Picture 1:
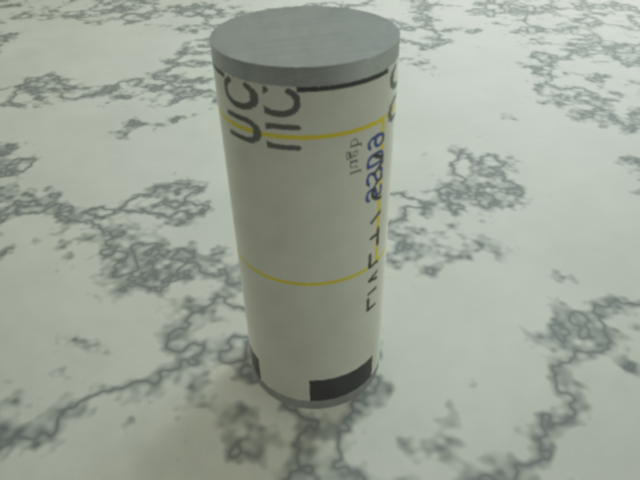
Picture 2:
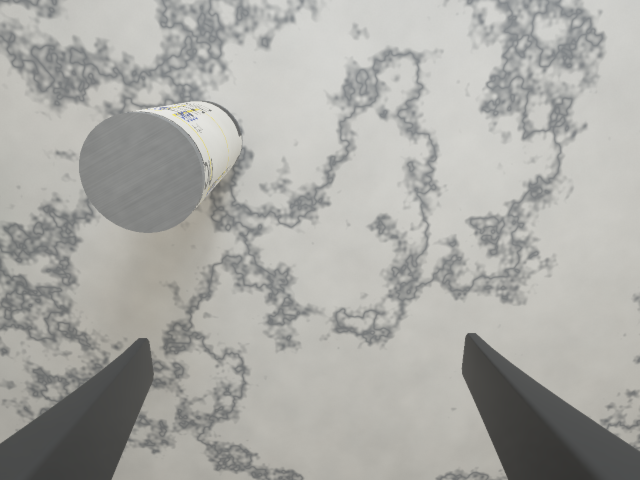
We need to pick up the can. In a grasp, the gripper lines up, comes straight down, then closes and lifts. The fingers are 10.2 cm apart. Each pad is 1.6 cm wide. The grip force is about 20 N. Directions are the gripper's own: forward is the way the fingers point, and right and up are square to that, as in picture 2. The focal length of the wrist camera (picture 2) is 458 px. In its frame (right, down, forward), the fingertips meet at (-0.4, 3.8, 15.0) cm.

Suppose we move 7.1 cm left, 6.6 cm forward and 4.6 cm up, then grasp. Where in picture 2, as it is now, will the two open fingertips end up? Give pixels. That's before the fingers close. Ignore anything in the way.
(18, 177) and (260, 176)

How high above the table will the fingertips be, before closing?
13.9 cm

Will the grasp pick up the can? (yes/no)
no

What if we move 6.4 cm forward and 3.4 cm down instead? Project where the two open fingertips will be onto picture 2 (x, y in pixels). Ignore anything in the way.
(203, 343) and (413, 339)

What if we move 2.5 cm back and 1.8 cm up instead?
(112, 352) and (500, 345)

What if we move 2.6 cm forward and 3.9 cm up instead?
(162, 220) and (450, 218)

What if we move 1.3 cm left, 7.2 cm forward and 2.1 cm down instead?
(176, 311) and (385, 308)

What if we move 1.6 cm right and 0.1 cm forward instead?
(202, 354) and (510, 349)

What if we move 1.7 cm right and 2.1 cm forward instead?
(215, 324) and (489, 320)

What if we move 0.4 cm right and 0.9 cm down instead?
(165, 380) and (471, 375)
